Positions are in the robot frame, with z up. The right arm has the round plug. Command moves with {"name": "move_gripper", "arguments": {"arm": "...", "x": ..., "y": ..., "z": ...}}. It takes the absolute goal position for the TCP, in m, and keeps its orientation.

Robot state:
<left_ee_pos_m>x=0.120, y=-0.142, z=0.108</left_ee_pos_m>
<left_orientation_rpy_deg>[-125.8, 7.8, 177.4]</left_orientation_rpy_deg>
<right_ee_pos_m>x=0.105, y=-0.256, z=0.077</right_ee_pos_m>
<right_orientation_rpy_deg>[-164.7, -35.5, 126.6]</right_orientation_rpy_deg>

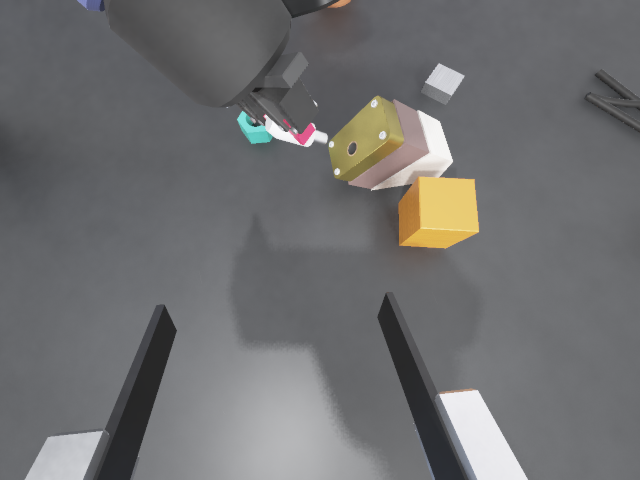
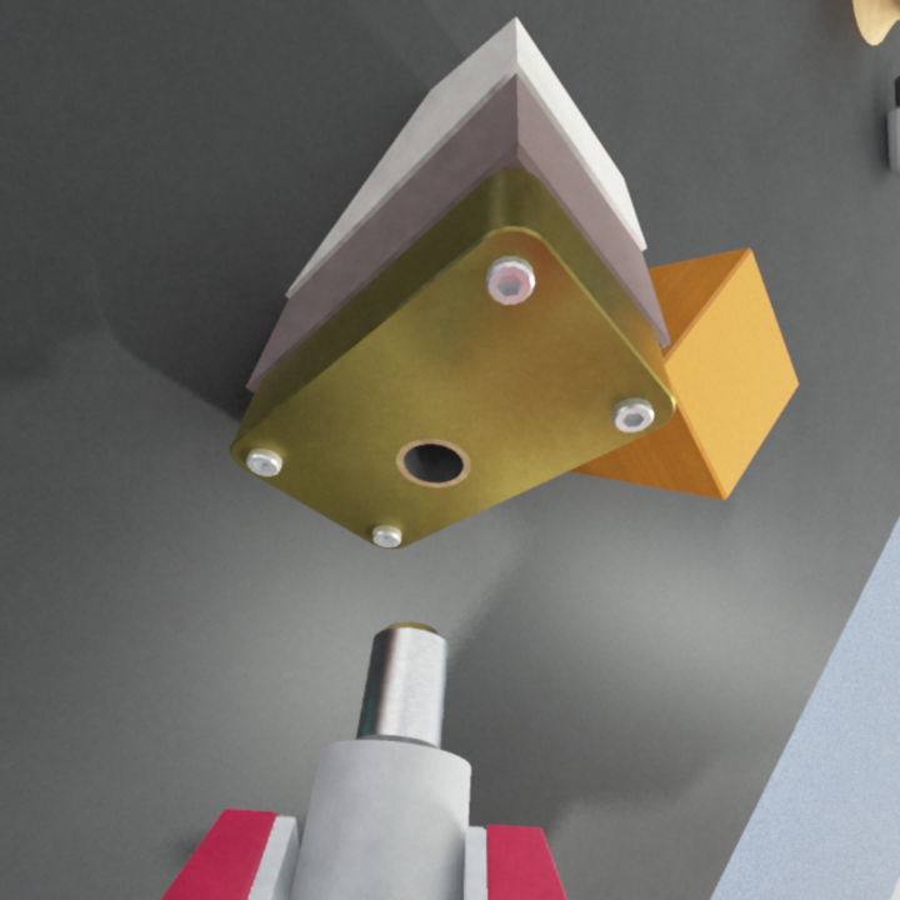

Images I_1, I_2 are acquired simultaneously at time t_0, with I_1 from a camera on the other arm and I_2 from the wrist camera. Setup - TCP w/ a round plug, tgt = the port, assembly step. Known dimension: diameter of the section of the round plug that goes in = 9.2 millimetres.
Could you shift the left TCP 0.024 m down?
{"name": "move_gripper", "arguments": {"arm": "left", "x": 0.120, "y": -0.142, "z": 0.084}}
